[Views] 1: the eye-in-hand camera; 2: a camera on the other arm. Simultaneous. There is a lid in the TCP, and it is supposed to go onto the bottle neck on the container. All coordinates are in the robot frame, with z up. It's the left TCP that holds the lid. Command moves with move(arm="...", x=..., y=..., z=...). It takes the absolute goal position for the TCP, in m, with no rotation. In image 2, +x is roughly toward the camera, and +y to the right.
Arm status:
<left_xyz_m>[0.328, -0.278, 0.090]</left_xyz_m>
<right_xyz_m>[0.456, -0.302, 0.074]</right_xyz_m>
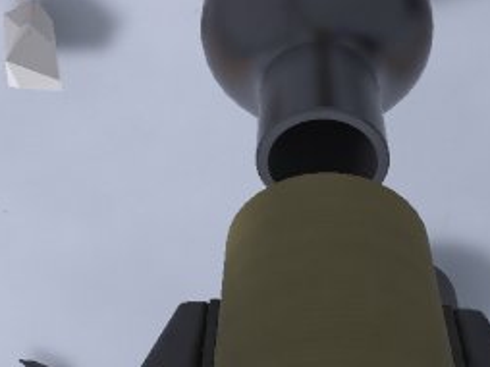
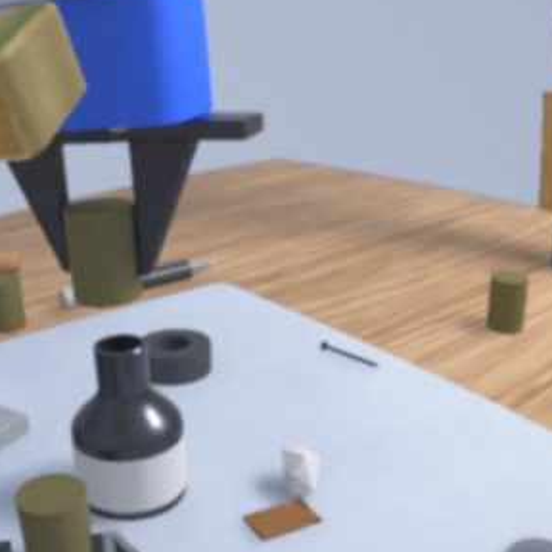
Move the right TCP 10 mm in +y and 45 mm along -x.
move(arm="right", x=0.411, y=-0.292, z=0.074)
